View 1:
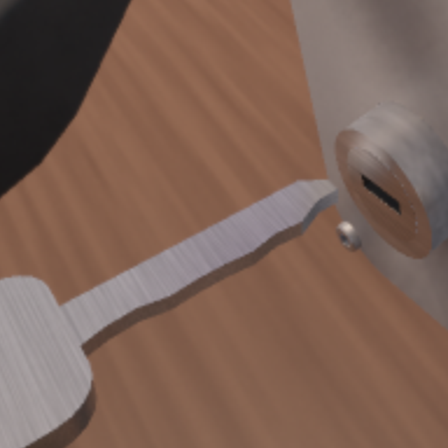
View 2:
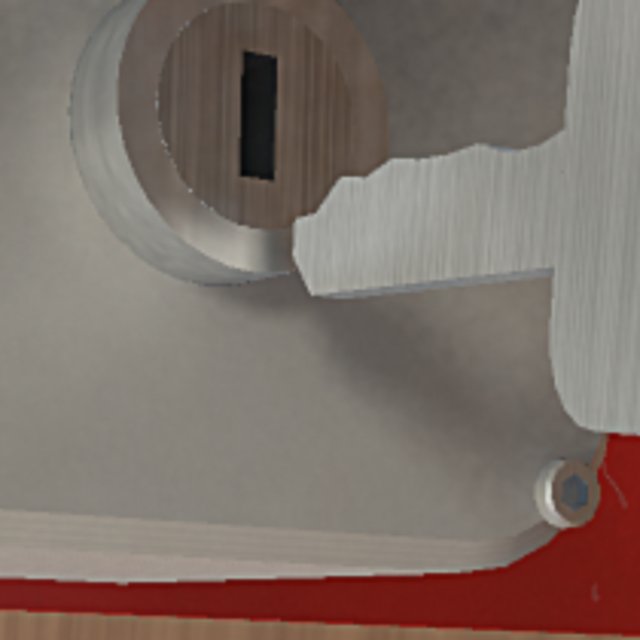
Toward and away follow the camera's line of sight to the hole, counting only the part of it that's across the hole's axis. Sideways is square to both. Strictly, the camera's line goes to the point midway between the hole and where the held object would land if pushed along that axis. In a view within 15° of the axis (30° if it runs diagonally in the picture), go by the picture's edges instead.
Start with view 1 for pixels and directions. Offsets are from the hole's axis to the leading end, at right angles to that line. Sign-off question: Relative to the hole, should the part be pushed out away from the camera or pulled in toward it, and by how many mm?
In toward the camera, 6.3 mm
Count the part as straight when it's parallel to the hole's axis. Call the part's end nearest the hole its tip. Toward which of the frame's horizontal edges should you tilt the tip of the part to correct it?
Toward the top edge
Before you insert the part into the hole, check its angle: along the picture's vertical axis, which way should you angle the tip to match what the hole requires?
Up
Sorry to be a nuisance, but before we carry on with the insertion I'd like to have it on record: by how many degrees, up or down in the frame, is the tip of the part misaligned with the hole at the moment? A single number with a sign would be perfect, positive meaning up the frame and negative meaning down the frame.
-8.0°
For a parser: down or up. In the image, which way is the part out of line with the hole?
up
